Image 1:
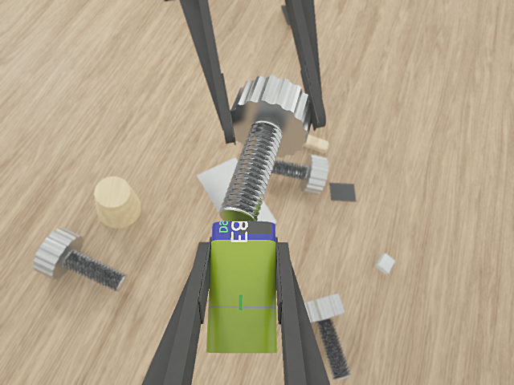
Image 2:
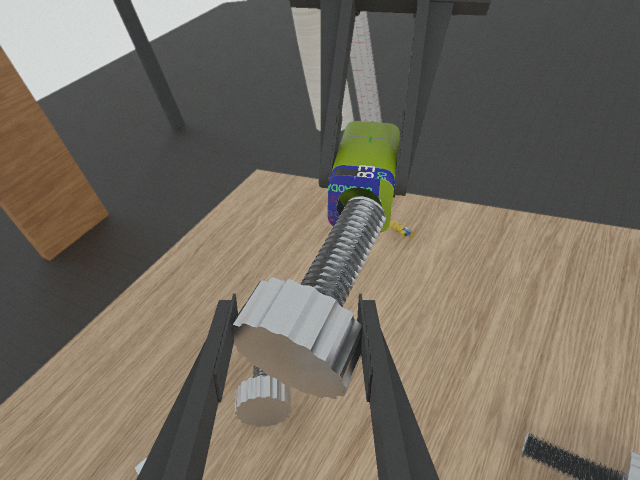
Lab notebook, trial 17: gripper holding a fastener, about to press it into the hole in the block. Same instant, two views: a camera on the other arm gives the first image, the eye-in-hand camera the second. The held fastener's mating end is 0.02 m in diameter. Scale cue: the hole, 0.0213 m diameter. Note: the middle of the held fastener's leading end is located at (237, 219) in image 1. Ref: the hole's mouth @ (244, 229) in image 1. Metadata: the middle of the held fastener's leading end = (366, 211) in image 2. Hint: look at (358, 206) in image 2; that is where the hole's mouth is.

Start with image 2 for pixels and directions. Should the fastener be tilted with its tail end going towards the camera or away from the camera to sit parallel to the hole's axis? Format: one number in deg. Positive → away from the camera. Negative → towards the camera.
-13
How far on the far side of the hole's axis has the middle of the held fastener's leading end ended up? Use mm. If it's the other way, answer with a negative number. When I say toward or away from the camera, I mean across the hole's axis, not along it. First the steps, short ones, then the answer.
Image 2: tip at (366, 211), hole at (358, 206)
Image 1: tip at (237, 219), hole at (244, 229)
Let g be the gap along the axis, d the offset away from image 2's camera, and s the offset to the right in image 2
s ≈ 3.8 mm
In image 2 it looks 1.3 mm out along the axis: 0.59 g + 0.81 d - 0.01 s = 1.3
In image 1 it looks 5.0 mm out along the axis: 0.97 g - 0.24 d - 0.03 s = 5.0
Solving: g = 4.8 mm, d = -1.9 mm
Answer: -1.9
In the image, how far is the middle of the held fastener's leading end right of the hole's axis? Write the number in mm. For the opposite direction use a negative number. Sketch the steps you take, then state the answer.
Tip at (366, 211), hole at (358, 206)
Gap along the axis ≈ 4.8 mm
Pushed straight in, it lands at (367, 205)
Its miss has a component of 8.3 px right
Scale that way ≈ 2.16 px/mm
Offset = 8.3 / 2.16 = 3.8 mm
Answer: 3.8
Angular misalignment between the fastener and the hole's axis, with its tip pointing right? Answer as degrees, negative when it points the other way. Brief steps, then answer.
Tip at (366, 211)
50 mm back along its center line: (320, 298)
If it were straight, that would be at (352, 289)
The difference has a component of 30.6 px left
At about 2.6 px/mm, that's 30.6 / 2.6 = 11.8 mm
Its tail end leans asin(11.8 / 50) = 14° that way, so its tip points right
Answer: 14
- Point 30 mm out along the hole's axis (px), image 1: (245, 174)
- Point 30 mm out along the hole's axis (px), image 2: (350, 248)
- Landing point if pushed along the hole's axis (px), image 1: (236, 228)
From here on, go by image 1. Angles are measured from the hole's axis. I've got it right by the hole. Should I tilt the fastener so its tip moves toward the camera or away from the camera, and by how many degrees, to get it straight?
Tip away from the camera, 11°
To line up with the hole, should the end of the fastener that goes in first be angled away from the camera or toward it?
away
